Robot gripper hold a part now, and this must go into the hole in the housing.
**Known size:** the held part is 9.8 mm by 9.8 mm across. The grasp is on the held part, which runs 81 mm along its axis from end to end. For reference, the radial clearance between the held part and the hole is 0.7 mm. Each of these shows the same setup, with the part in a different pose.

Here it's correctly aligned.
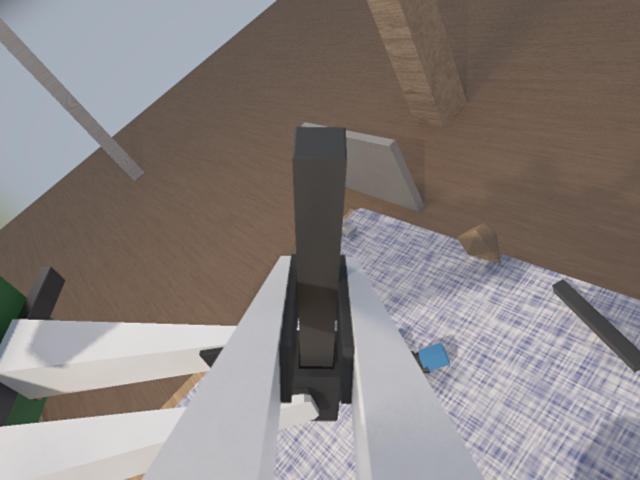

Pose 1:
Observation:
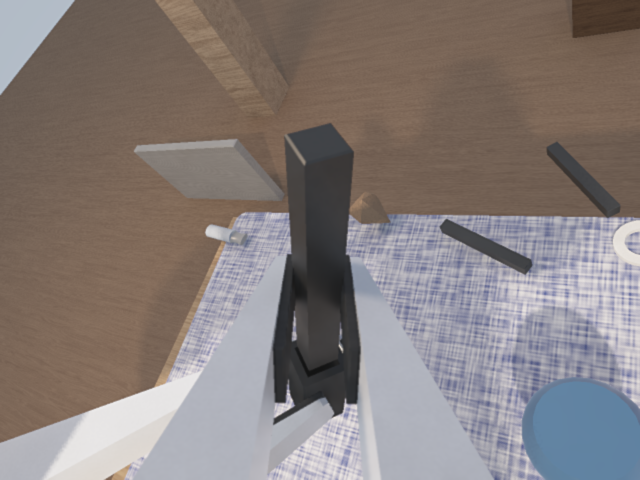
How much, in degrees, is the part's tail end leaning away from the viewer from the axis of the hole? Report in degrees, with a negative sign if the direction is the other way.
0

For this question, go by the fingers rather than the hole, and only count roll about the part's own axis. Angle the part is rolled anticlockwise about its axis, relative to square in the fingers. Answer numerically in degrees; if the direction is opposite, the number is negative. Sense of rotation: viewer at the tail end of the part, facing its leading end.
25

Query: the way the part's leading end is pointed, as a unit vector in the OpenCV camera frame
[-0.01, 0.66, 0.75]

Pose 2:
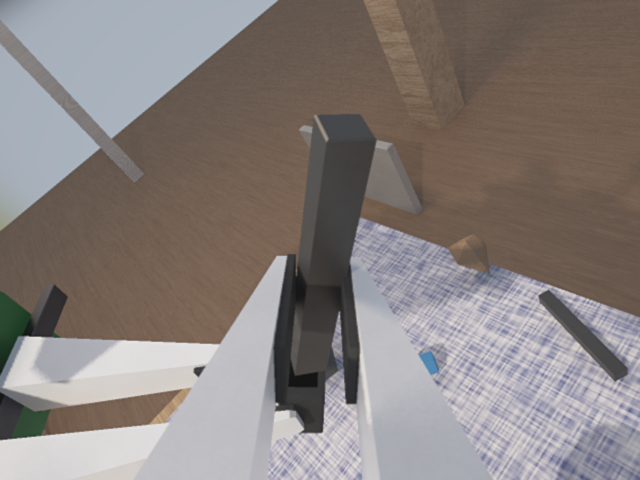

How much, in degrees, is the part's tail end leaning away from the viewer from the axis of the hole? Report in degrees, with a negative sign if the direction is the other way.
5

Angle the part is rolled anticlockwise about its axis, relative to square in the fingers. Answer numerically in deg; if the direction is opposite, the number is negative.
15

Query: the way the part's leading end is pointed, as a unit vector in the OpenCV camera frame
[-0.11, 0.73, 0.68]

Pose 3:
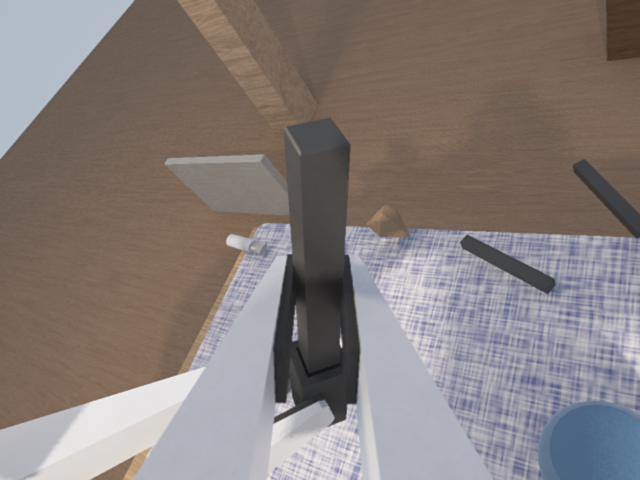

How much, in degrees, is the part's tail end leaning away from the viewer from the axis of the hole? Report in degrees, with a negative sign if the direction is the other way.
0

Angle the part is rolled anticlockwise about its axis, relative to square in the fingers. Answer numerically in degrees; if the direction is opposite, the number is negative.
21

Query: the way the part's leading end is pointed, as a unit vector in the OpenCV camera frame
[0.00, 0.69, 0.73]

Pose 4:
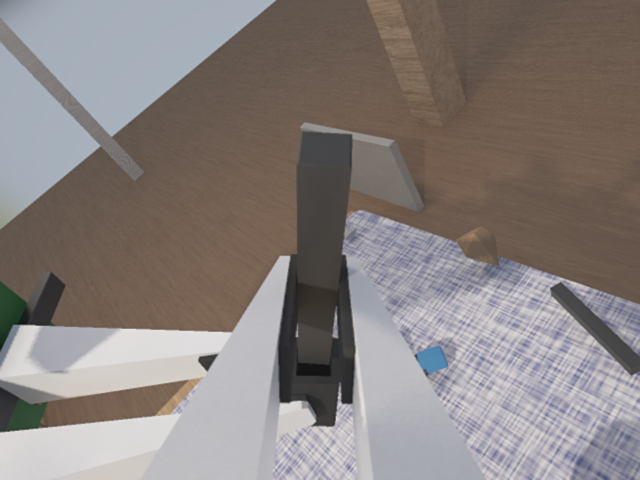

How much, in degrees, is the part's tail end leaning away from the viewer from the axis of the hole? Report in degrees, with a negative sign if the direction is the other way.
-2

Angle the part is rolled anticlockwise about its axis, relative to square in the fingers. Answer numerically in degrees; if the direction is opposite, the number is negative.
-2

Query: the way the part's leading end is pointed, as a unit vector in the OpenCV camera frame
[-0.03, 0.63, 0.77]

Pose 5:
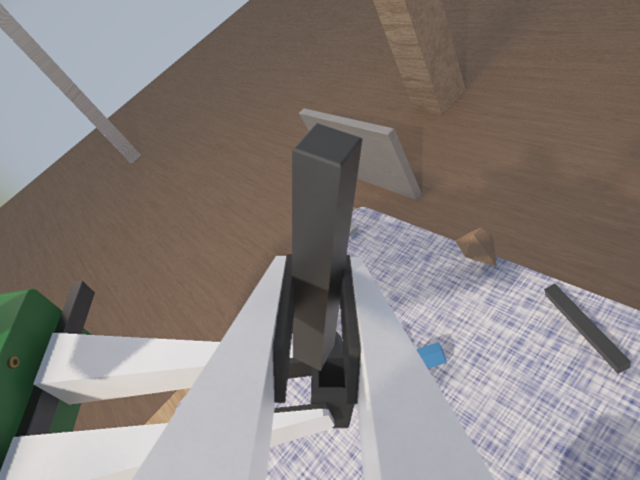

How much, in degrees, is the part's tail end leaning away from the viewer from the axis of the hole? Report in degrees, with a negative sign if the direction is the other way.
2

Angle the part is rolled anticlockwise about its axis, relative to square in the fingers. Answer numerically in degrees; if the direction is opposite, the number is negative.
-26

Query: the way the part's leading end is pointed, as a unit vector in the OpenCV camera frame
[-0.04, 0.65, 0.75]

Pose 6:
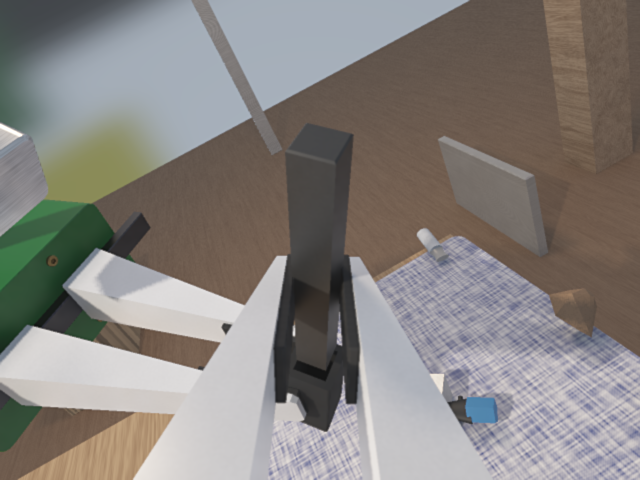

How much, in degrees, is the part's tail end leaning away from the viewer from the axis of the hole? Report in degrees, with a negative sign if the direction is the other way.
0

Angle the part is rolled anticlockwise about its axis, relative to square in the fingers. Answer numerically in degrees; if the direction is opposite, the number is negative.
-21

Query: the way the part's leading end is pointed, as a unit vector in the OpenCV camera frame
[-0.01, 0.66, 0.75]

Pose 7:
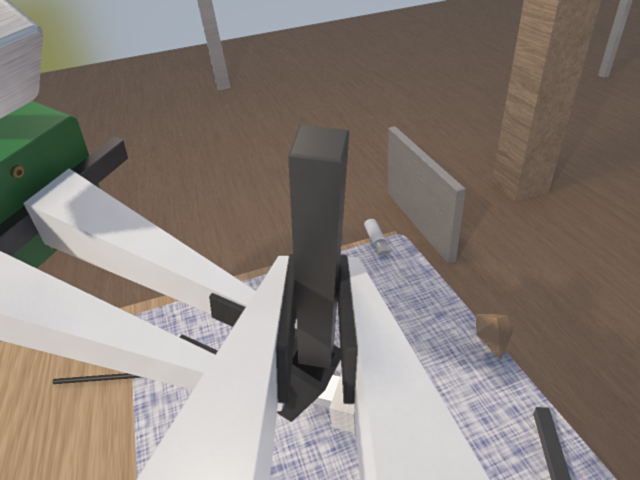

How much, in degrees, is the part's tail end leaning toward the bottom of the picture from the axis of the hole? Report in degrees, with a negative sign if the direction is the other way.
-6

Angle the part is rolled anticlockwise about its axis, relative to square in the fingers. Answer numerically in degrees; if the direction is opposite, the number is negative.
-9

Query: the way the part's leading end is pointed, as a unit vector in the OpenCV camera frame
[-0.01, 0.66, 0.75]
